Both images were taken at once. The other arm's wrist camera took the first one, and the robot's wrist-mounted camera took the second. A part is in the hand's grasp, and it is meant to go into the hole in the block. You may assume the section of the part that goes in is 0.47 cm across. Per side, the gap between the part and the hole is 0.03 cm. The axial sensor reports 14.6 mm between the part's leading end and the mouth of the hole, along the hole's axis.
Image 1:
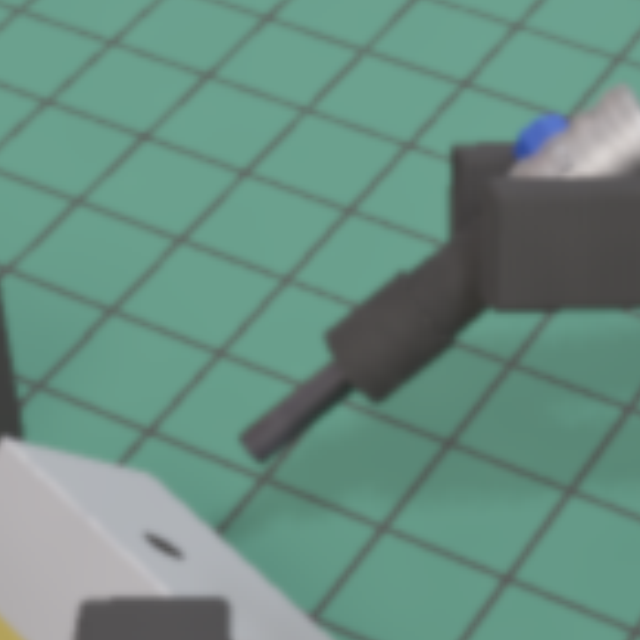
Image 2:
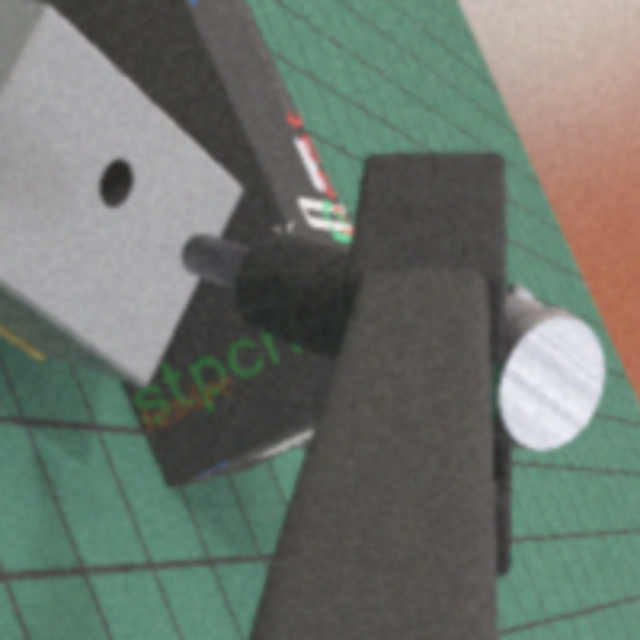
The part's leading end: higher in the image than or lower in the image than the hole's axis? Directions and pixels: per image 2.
lower
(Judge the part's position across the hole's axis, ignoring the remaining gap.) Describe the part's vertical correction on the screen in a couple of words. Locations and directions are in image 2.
Move it up
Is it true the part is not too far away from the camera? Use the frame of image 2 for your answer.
Yes
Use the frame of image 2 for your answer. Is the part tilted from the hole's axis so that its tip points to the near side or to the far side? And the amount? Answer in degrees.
20 deg to the far side
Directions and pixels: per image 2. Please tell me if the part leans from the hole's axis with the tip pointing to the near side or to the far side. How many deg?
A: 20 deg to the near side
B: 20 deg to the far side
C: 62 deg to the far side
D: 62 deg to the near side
B
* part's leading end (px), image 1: [250, 449]
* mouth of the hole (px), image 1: [163, 545]
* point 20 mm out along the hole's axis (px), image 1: [248, 404]
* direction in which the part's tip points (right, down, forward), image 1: [-0.76, 0.55, 0.34]
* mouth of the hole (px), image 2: [116, 183]
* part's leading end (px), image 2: [199, 253]
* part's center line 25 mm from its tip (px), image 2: [330, 301]
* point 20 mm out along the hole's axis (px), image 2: [258, 221]
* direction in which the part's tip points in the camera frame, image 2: [-0.67, -0.21, 0.71]
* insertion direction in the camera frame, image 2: [-0.87, -0.24, 0.43]
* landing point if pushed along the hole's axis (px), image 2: [96, 224]
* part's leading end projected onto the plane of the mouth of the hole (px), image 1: [190, 550]
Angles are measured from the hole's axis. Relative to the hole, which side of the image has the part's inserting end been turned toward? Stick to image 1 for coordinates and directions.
Left
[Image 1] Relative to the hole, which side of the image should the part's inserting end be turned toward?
Right
